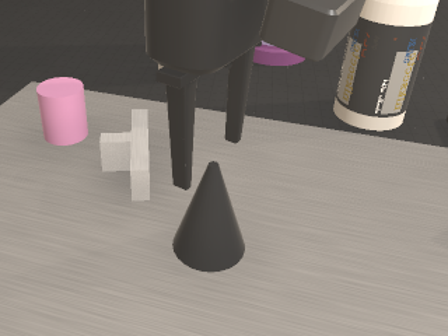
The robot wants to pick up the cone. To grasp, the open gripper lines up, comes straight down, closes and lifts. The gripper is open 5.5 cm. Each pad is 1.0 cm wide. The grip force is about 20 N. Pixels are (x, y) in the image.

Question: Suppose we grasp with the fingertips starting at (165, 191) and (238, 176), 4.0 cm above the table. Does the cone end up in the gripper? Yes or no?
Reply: No
